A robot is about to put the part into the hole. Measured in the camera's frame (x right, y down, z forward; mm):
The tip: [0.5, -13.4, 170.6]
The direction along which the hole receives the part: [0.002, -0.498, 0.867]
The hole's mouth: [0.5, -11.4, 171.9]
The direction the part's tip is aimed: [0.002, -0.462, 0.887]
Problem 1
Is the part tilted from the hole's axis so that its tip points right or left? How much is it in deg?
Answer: 0°

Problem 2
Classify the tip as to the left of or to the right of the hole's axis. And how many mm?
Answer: 0.0 mm

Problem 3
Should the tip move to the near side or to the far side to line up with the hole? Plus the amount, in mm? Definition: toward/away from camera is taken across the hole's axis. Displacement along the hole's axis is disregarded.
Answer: 2.4 mm to the far side

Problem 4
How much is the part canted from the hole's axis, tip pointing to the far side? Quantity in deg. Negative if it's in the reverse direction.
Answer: +2
